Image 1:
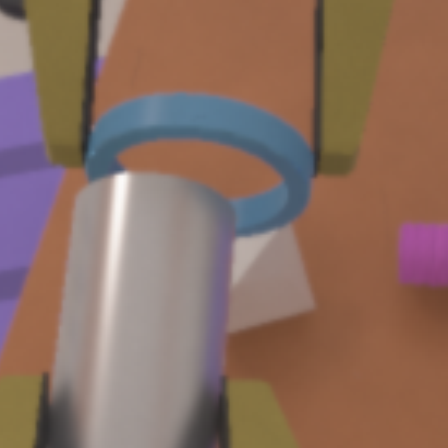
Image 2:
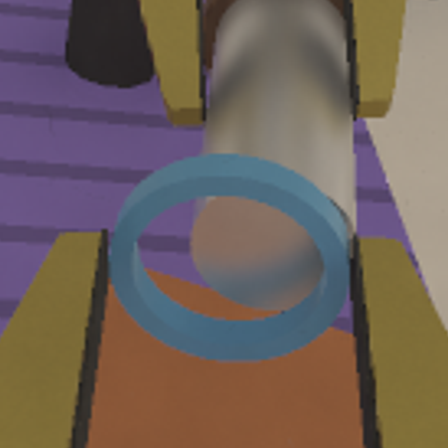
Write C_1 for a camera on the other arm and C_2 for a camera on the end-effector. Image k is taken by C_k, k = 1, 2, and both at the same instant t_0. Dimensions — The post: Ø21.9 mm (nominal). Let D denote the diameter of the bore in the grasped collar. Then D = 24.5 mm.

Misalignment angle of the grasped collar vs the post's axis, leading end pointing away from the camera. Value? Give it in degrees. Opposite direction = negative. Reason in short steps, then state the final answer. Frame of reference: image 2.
If it were straight, the grasped collar would be seen about 38° from end-on
It's seen about 39° from end-on
Its tail end leans 39 - 38 = 1° away from the camera, so its leading end points toward the camera
So: -1
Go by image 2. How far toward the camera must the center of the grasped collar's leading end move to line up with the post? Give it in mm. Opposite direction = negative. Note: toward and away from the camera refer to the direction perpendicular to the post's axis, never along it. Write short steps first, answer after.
Image 2: leading end at (232, 249), post at (273, 247)
Image 1: leading end at (196, 187), post at (155, 212)
Let g be the gap along the axis, d the offset away from image 2's camera, and s the offset to the right in image 2
s ≈ -5.4 mm
In image 2 it looks 0.5 mm out along the axis: 0.62 g + 0.79 d + 0.02 s = 0.5
In image 1 it looks 3.9 mm out along the axis: 0.89 g - 0.44 d - 0.05 s = 3.9
Solving: g = 3.2 mm, d = -1.8 mm
So: -1.8
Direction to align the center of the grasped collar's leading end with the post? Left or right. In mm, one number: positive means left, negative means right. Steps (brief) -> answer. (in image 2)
Leading end at (232, 249), post at (273, 247)
Gap along the axis ≈ 3.2 mm
Pushed straight on, it lands at (233, 234)
Its miss has a component of 41.1 px left
Scale that way ≈ 7.64 px/mm
Offset = 41.1 / 7.64 = 5.4 mm
So: -5.4
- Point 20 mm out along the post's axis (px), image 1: (168, 83)
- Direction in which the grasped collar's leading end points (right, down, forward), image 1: [-0.14, 0.92, -0.36]
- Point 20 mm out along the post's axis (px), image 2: (269, 350)
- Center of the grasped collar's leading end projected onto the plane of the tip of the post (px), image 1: (194, 208)
